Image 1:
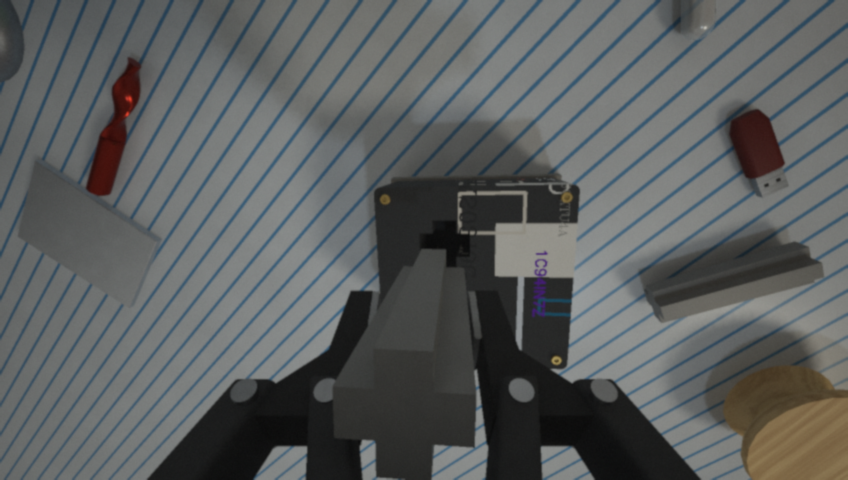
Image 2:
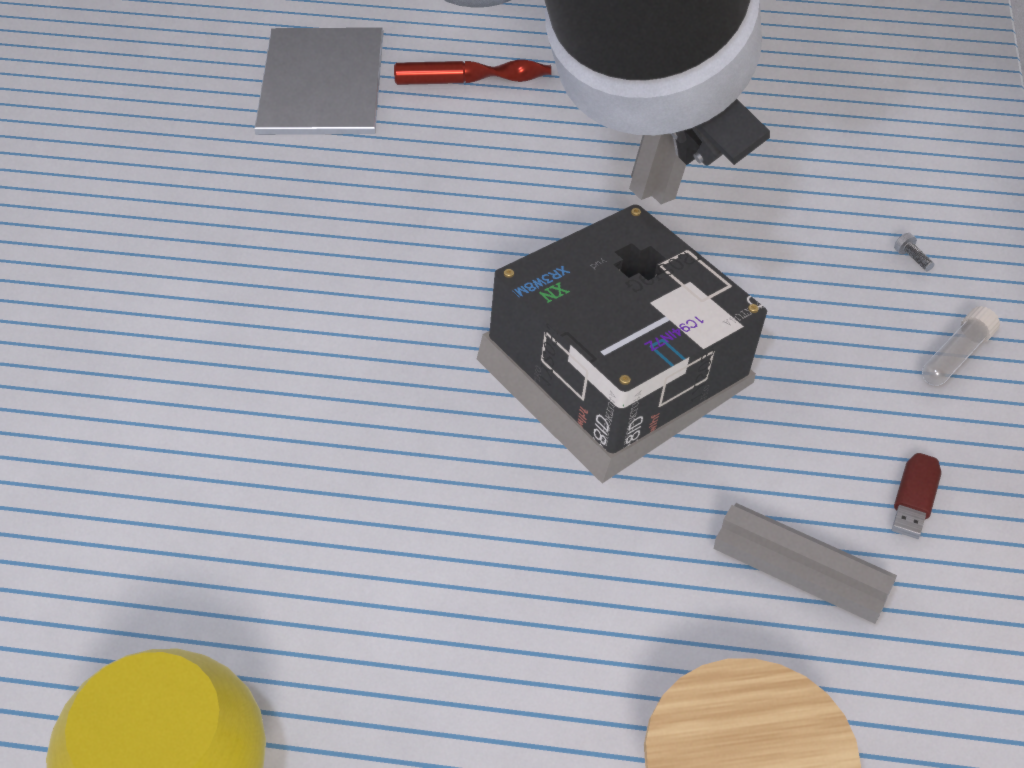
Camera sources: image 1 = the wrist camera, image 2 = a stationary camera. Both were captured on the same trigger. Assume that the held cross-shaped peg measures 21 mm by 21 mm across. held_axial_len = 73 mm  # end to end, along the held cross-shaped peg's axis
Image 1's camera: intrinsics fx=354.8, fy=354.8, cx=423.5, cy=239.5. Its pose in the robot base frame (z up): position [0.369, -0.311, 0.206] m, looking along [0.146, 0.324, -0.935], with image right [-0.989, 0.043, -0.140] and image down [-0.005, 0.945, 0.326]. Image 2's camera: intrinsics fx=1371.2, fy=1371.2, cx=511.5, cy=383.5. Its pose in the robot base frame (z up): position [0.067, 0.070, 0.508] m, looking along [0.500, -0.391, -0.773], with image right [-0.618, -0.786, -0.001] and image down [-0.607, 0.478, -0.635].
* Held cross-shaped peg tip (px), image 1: (433, 278)
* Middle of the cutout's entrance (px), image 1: (444, 245)
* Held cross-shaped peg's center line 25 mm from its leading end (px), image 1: (428, 303)
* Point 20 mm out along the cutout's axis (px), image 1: (440, 257)
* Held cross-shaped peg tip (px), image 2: (652, 187)
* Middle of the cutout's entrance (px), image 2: (639, 261)
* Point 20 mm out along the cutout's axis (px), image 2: (646, 229)
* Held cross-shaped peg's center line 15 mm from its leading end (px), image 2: (661, 161)
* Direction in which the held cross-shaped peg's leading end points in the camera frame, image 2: [-0.16, 0.67, 0.73]
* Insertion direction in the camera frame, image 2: [-0.07, 0.68, 0.73]
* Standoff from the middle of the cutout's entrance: 44 mm
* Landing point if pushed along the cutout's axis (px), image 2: (638, 262)
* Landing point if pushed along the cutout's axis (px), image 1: (444, 246)
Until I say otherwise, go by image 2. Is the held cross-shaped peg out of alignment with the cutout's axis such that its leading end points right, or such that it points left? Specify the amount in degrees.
Left, 5.0 degrees
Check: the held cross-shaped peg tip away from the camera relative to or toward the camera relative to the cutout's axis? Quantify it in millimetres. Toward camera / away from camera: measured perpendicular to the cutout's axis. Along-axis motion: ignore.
Toward, 1 mm
